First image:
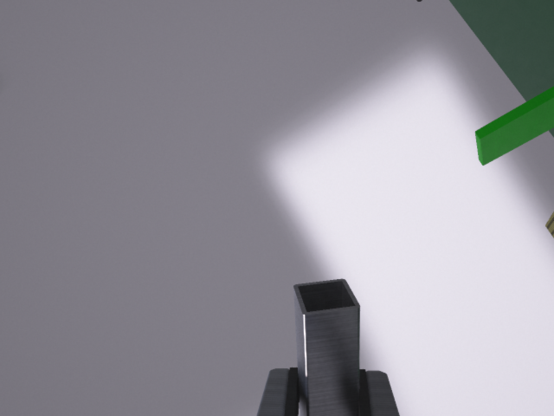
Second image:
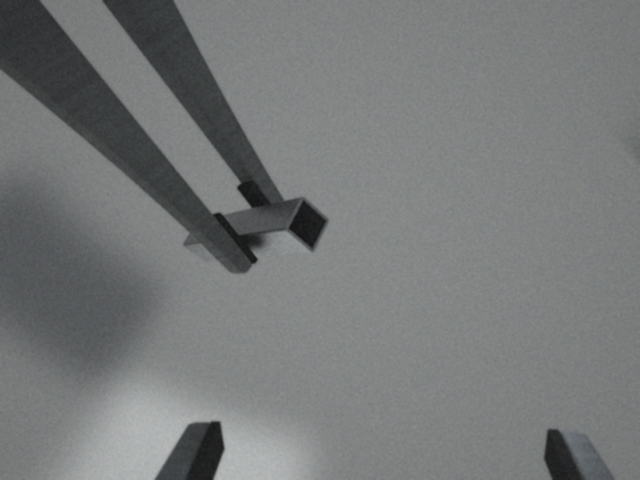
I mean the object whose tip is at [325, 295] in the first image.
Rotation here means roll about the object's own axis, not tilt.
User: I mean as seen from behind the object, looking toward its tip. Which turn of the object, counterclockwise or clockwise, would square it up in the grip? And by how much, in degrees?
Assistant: Counterclockwise, 14°

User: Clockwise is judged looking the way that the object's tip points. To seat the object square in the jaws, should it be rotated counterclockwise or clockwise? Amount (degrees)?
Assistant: Counterclockwise, 14°

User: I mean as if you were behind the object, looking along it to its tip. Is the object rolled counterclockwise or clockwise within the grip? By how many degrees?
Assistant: Clockwise, 14°

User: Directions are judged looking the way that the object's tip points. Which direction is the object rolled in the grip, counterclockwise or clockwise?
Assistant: Clockwise
